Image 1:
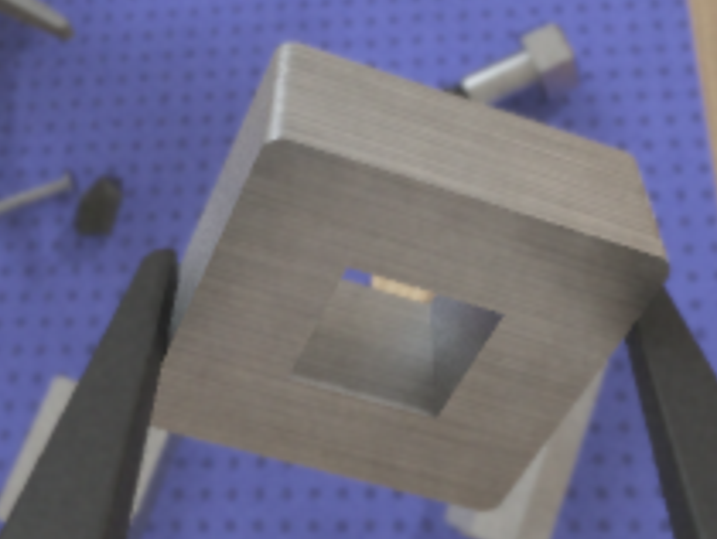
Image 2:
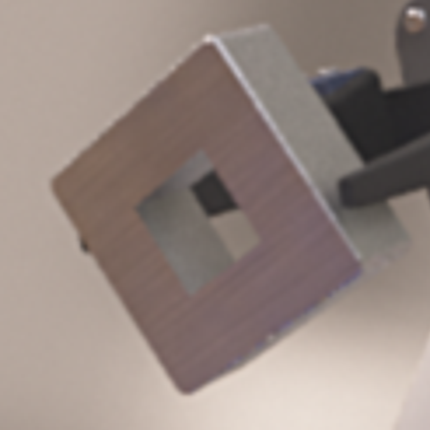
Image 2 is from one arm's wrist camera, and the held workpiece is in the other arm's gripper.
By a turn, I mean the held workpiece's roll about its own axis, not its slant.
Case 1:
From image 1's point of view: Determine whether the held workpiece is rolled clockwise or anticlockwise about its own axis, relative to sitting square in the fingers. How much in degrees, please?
Clockwise, 24 deg
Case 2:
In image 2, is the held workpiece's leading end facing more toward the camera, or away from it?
Toward
